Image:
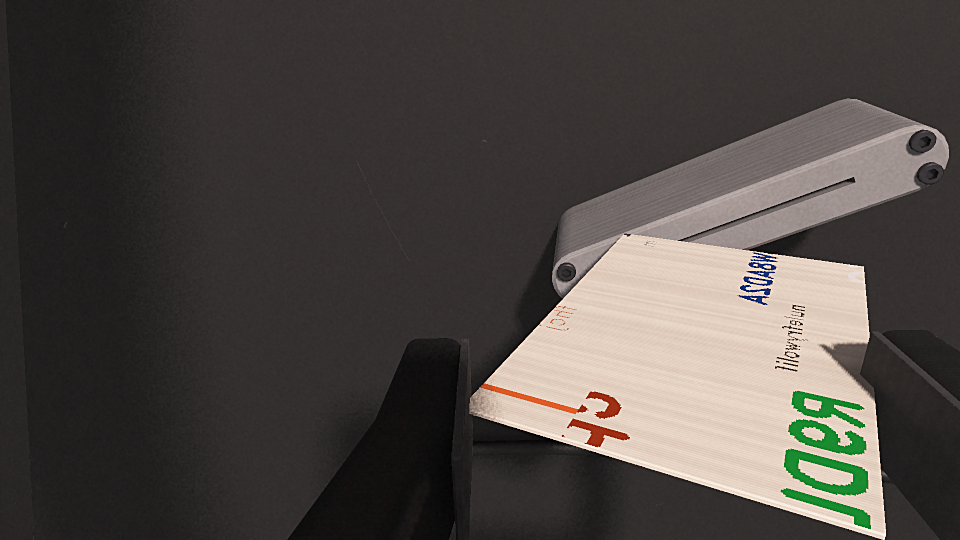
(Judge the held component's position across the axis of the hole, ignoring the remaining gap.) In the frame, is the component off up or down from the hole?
down
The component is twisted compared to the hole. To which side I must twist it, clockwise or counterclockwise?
Counterclockwise
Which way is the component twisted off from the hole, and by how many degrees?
Clockwise, 24.2°
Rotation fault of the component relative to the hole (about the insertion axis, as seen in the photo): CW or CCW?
CW
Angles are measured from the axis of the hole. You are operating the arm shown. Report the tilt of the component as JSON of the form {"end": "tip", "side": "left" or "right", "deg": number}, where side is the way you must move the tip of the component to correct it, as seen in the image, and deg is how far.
{"end": "tip", "side": "left", "deg": 19.2}
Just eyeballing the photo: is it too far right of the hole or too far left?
It's too far left.
